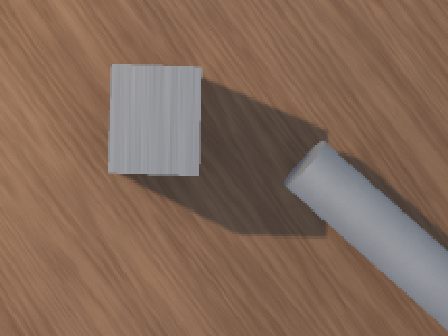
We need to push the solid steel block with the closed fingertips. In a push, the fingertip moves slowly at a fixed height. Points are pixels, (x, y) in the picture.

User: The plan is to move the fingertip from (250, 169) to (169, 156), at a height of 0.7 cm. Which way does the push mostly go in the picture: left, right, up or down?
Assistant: left

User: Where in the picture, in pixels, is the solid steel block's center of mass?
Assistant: (152, 120)

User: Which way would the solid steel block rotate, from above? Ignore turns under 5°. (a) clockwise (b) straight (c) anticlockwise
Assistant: a
